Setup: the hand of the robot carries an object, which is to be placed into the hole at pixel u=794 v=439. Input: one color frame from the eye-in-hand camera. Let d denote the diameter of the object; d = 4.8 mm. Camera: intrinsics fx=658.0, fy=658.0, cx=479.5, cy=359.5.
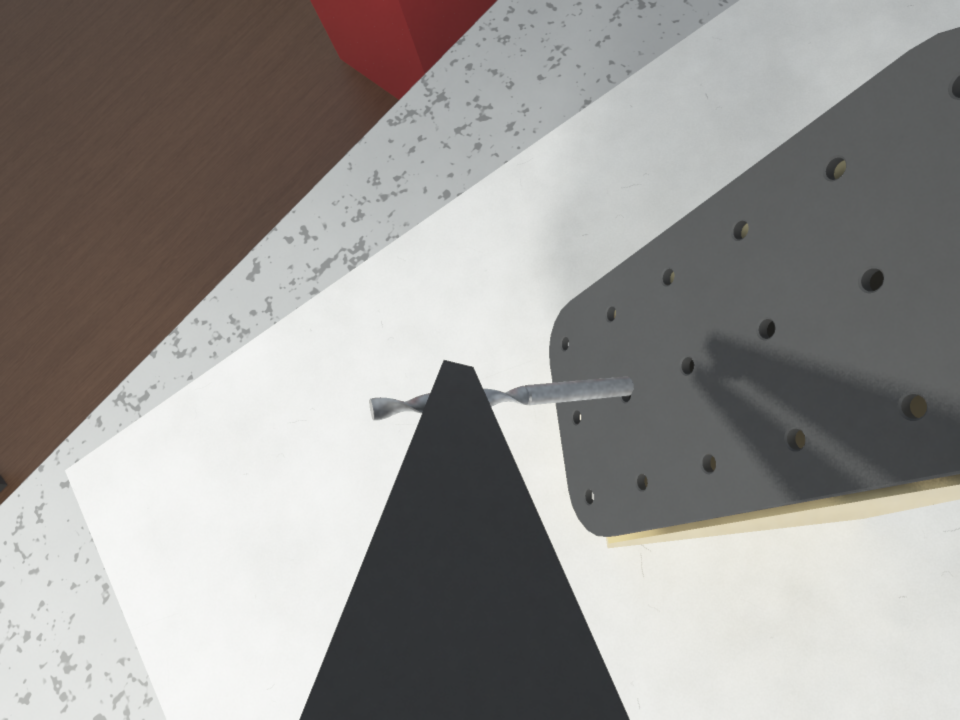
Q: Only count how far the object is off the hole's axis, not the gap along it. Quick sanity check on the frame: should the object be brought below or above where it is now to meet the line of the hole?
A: Below
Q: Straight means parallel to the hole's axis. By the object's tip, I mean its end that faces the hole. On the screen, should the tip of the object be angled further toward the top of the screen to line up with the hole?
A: No
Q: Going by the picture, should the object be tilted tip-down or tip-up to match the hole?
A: tip-down
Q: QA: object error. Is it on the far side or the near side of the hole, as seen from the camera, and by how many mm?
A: Far side, 14.5 mm
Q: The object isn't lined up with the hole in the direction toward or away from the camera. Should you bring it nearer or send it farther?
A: Nearer
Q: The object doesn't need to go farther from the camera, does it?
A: No, it doesn't.
